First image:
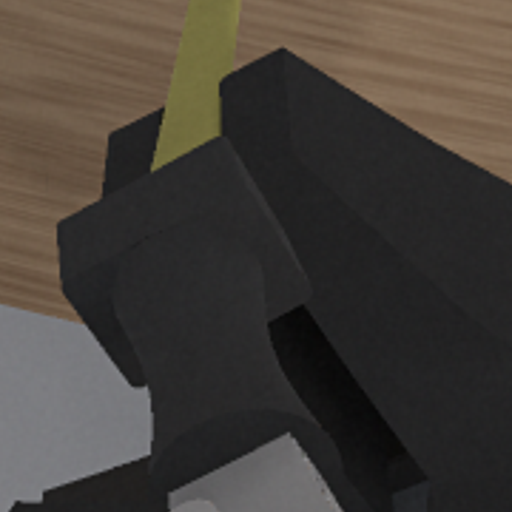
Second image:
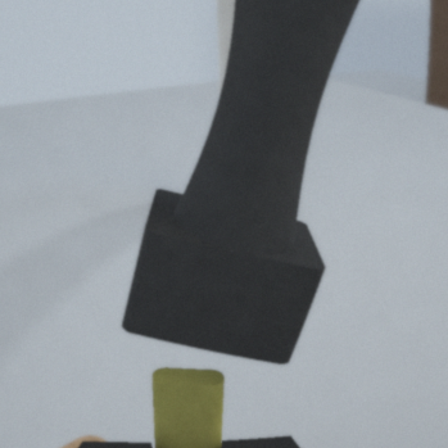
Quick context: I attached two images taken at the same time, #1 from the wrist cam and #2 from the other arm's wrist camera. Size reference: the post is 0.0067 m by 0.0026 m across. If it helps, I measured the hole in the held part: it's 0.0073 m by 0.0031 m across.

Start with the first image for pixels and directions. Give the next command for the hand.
Tilt the held part's tail end 11.4° left and 8.2° to the far side, pivoting on its leading end. Twist it 2.6° clockwise, as seen from its tail end. Move the held part 3 mm to the far side. Then slide it straight on.

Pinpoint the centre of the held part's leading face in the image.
(171, 231)

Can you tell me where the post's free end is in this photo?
(175, 230)

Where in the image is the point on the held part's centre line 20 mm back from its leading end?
(211, 370)

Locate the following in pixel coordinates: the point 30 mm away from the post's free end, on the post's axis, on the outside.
(131, 487)

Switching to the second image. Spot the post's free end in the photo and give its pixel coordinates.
(188, 376)

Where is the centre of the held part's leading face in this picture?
(206, 319)

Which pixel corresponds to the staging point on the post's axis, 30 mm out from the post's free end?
(185, 42)

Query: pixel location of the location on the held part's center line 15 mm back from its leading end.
(250, 169)

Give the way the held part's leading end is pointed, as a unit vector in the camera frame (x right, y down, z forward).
[-0.22, 0.95, 0.20]

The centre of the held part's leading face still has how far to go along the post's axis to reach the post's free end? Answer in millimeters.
5 mm

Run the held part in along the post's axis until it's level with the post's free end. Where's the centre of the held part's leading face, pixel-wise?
(205, 360)

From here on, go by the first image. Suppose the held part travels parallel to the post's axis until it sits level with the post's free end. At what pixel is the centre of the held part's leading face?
(177, 199)

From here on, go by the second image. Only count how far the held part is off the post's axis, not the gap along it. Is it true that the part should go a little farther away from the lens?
No

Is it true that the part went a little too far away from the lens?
Yes

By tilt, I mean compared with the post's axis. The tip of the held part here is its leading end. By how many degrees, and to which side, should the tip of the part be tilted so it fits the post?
14.0° to the right

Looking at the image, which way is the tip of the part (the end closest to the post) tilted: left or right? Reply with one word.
left
